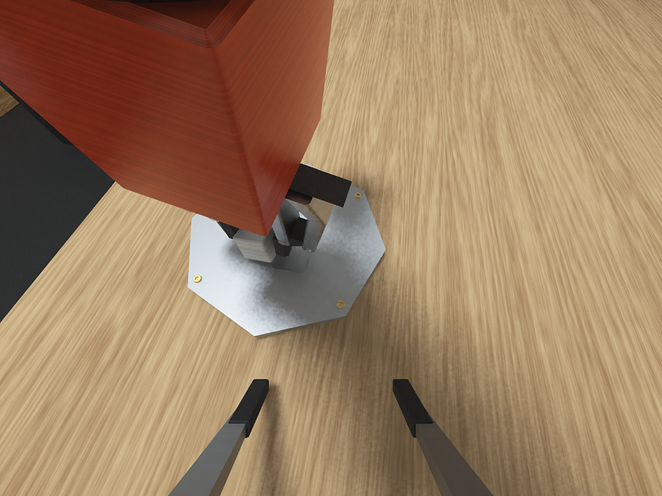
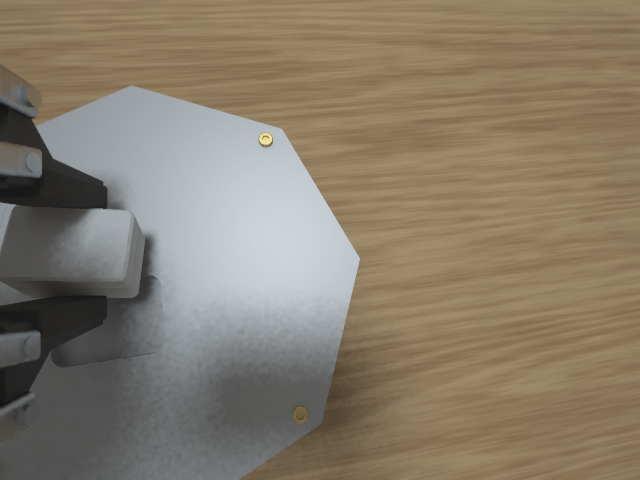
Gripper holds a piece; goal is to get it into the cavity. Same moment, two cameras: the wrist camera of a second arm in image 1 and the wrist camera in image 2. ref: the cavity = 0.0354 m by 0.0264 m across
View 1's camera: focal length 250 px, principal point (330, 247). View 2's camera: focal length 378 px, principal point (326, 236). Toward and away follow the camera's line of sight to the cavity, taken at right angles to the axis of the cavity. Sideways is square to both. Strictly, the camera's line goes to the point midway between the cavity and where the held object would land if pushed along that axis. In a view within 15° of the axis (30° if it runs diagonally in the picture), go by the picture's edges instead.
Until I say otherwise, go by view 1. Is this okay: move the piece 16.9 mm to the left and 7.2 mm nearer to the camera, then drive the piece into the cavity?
No. That move goes the wrong way. Swing the piece's back end 4.0° to the right and 14.1° nearer to the camera, pivoting on its leading end. Roll it 6.9° anticlockwise, as seen from its back end. Shift the piece 16.9 mm to the right and 7.2 mm nearer to the camera. Then guide it straight in.
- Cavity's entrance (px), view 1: (293, 249)
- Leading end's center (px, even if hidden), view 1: (267, 244)
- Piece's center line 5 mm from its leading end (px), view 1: (265, 239)
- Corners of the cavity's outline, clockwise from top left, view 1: (283, 226), (316, 232), (306, 273), (269, 267)
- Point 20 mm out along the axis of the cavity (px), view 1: (290, 234)
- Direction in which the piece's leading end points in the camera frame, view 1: [0.13, 0.65, 0.75]
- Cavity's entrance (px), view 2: (107, 319)
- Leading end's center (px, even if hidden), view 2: (90, 265)
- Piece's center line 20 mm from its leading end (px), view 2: (69, 242)
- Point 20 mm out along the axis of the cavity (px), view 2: (76, 321)
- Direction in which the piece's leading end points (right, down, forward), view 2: [-0.26, 0.38, 0.89]
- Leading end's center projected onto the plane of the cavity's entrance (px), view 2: (98, 266)
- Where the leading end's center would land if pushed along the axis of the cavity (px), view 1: (269, 247)
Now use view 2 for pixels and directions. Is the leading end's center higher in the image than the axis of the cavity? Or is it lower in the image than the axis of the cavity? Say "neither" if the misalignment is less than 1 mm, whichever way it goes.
Higher
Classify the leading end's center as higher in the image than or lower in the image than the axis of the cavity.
Higher
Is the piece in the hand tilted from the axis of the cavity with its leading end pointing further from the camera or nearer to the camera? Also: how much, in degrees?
Further, 7.5°
